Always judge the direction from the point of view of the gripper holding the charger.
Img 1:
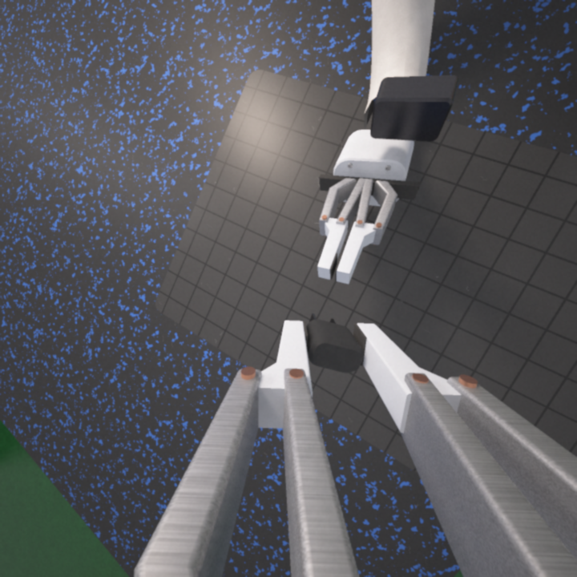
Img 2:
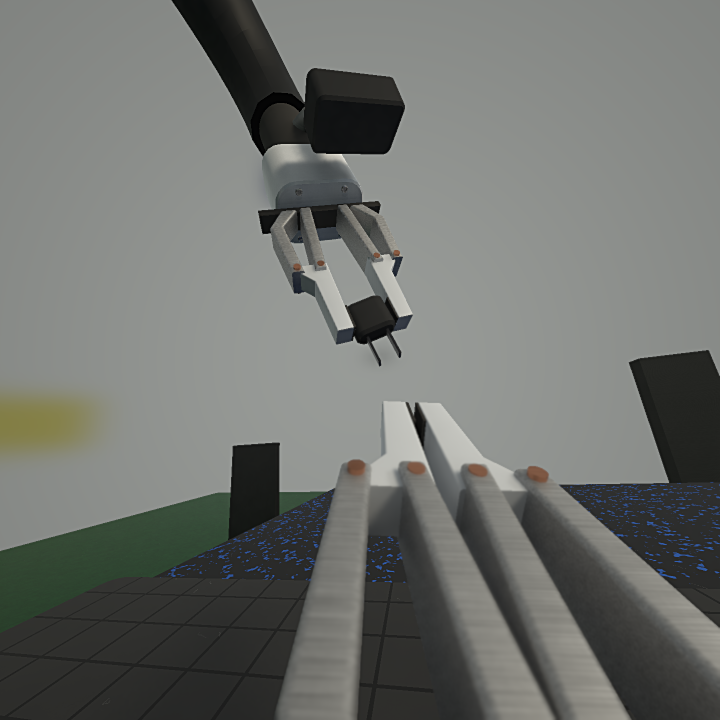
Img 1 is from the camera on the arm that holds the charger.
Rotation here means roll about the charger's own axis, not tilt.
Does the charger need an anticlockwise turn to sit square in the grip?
yes
